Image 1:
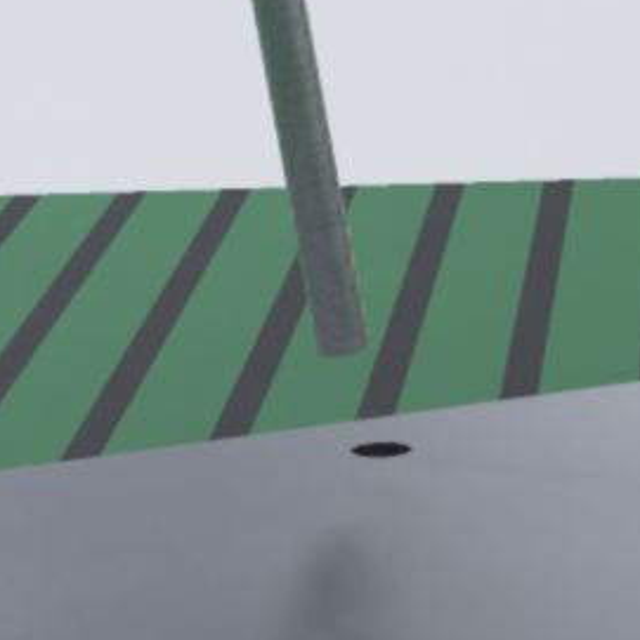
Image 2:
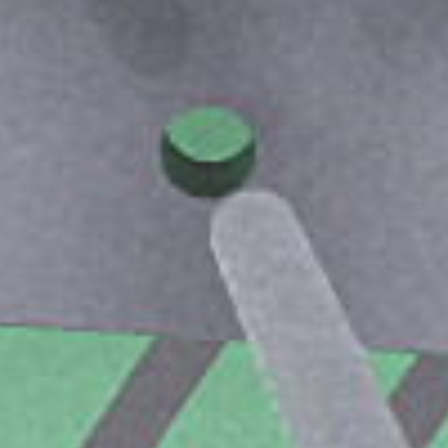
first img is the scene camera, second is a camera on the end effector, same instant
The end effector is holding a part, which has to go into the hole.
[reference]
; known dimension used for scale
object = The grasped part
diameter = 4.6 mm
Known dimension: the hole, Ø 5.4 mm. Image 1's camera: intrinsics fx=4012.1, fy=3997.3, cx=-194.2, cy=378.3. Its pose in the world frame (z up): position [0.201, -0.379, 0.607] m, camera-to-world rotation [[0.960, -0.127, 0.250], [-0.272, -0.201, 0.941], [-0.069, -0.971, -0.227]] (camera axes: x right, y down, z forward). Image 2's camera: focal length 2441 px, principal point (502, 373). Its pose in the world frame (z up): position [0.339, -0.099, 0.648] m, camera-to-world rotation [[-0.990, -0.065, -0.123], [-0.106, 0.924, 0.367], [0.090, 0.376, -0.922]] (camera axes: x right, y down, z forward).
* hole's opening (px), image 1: (381, 449)
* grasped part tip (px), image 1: (343, 348)
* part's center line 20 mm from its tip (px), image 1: (303, 133)
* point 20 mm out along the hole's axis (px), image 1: (373, 230)
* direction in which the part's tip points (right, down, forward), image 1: [0.21, 0.94, 0.26]
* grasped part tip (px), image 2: (253, 231)
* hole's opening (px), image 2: (207, 153)
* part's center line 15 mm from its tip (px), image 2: (299, 336)
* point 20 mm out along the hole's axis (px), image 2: (198, 274)
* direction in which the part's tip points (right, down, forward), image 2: [-0.24, -0.38, 0.89]
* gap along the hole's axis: 0.0094 m
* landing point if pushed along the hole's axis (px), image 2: (254, 178)
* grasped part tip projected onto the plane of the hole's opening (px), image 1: (347, 450)
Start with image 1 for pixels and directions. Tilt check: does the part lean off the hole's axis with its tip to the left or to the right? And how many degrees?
8° right
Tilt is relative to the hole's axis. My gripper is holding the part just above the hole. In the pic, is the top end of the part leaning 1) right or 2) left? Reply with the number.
2
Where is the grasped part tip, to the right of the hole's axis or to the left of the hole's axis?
left
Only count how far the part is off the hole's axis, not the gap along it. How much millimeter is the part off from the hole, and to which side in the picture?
3.0 mm to the left
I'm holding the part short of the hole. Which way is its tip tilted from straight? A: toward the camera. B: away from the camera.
B
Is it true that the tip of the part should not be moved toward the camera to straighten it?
No
